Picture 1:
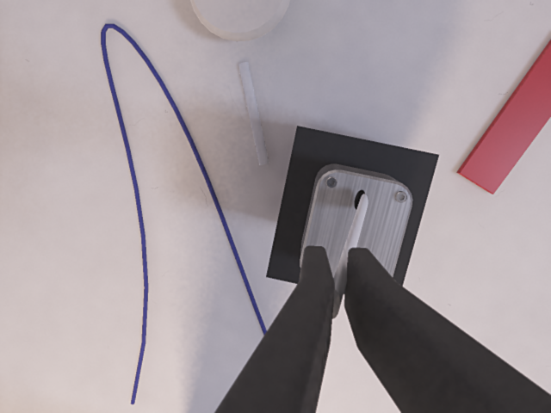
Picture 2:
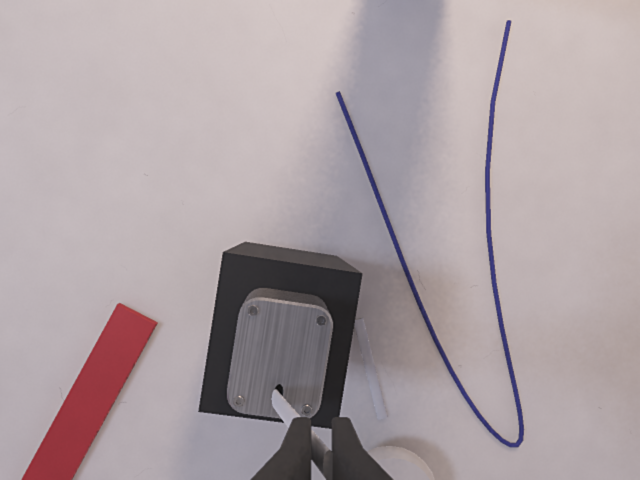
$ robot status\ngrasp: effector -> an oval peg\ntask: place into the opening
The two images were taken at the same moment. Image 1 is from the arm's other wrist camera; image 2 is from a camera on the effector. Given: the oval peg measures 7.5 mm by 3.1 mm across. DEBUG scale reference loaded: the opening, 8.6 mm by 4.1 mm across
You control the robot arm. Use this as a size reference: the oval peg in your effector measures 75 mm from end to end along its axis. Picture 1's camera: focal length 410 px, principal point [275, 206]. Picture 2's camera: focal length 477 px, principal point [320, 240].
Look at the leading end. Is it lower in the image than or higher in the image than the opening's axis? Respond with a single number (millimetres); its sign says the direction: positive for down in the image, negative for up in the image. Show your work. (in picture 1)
Leading end at [363, 203], opening at [359, 200]
Gap along the axis ≈ 5.8 mm
Pushed straight in, it lands at [362, 200]
Its miss has a component of 0.5 px down in the image
Scale that way ≈ 2.47 px/mm
Offset = 0.5 / 2.47 = 0.2 mm
Answer: 0.2

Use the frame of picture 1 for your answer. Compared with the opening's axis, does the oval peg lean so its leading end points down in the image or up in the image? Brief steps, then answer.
Leading end at [363, 203]
50 mm back along its center line: [347, 257]
If it were straight, that would be at [387, 236]
The difference has a component of 23.2 px down in the image
At about 3.56 px/mm, that's 23.2 / 3.56 = 6.5 mm
Its back end leans asin(6.5 / 50) = 7° that way, so its leading end points up in the image
Answer: up
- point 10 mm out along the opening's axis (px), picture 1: [362, 204]
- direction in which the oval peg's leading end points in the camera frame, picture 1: [0.29, -0.30, 0.91]
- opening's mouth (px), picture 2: [278, 394]
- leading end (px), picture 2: [275, 399]
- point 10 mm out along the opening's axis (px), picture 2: [277, 403]
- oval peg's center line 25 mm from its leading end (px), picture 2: [288, 415]
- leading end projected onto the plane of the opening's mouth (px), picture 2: [275, 393]

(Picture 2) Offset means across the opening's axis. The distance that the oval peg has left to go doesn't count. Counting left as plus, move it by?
-0.9 mm

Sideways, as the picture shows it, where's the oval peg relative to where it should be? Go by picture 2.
Too far left
